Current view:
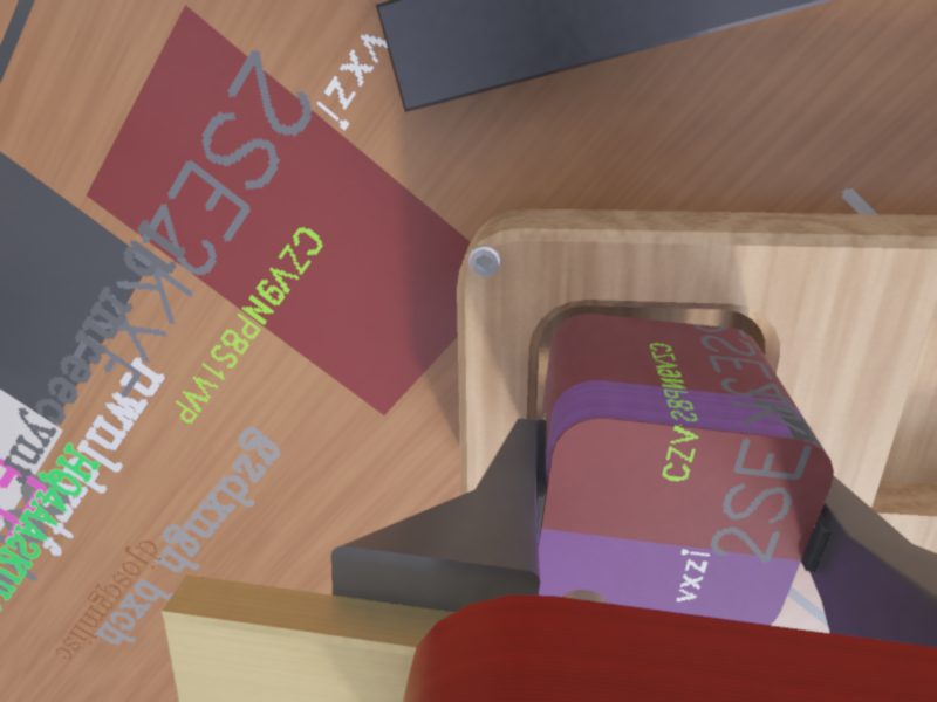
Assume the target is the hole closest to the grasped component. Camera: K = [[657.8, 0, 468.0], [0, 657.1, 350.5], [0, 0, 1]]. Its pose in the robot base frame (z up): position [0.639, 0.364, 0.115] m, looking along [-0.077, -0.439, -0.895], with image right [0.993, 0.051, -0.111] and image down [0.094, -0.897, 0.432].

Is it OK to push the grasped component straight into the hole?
No. Turn the grasped component 4° counterclockwise, as seen from its rear end. Then push it straight in.

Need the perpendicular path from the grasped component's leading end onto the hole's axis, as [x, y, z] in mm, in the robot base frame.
[0.9, -0.7, 0.0]

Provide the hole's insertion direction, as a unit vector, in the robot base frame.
[0.00, 0.00, -1.00]

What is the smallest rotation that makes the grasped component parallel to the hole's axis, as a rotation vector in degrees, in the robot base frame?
[-1, 0, 0]

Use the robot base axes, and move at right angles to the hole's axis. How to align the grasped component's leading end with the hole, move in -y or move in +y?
-y

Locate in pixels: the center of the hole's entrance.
(644, 411)

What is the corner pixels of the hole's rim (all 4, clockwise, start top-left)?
(540, 308), (777, 315), (738, 503), (533, 491)

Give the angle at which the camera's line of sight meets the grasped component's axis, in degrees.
33°

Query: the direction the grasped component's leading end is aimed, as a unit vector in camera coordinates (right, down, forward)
[0.11, -0.45, 0.89]

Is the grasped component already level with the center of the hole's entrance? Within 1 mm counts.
yes

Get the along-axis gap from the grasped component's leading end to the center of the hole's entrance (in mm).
1 mm

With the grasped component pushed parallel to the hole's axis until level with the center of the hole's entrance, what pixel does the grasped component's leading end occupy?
(640, 407)

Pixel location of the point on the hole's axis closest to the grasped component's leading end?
(645, 412)

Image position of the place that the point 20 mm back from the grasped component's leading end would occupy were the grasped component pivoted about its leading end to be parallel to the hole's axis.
(656, 469)
